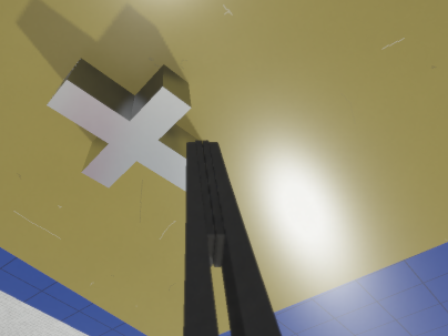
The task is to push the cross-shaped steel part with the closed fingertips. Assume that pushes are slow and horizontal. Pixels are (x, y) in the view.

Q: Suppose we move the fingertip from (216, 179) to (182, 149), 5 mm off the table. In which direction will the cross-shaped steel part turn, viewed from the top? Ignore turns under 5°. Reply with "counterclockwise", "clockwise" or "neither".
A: neither
